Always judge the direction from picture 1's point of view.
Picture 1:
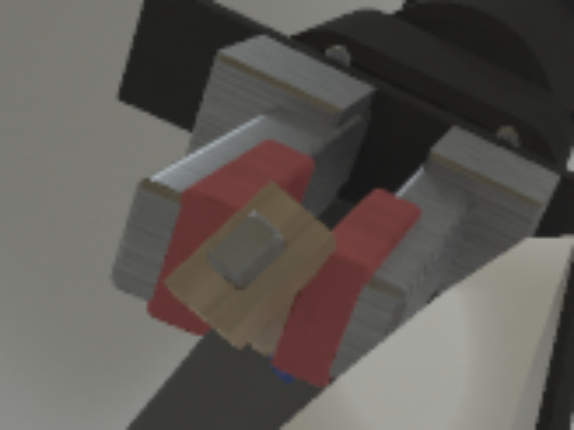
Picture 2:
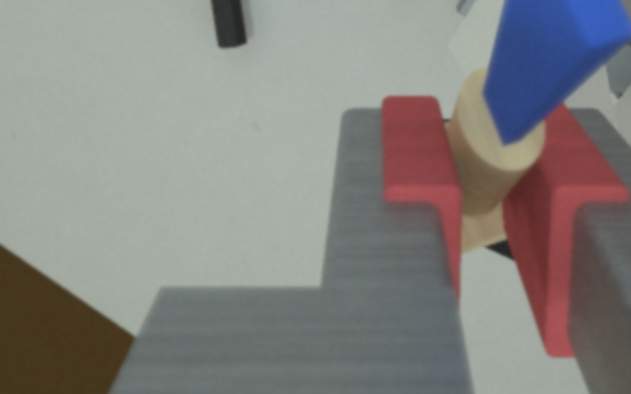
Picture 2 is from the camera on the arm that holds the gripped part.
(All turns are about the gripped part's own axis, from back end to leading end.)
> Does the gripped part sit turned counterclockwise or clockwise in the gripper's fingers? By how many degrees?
18 degrees clockwise
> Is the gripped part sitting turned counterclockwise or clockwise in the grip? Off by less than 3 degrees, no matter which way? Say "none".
clockwise
